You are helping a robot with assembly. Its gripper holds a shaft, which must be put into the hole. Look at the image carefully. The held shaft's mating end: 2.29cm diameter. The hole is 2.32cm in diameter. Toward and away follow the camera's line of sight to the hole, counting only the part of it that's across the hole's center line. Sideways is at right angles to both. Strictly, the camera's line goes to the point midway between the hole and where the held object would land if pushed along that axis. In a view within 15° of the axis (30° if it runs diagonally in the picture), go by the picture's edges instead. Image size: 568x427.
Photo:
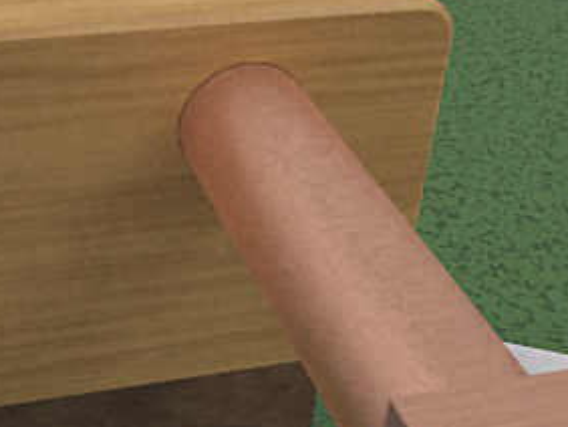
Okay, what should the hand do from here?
It's lined up and straight, so guide it straight in.
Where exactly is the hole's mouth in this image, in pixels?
(242, 121)
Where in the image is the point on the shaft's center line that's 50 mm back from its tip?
(371, 313)
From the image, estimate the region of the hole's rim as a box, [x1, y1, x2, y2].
[177, 62, 305, 178]
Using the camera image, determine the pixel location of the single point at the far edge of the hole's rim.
(271, 165)
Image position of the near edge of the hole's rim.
(211, 75)
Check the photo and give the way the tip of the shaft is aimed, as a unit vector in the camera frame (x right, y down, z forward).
[-0.25, -0.42, 0.87]
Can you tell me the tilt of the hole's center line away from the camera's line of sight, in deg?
38 degrees
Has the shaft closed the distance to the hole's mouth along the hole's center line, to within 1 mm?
yes
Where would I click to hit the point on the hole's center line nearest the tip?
(242, 122)
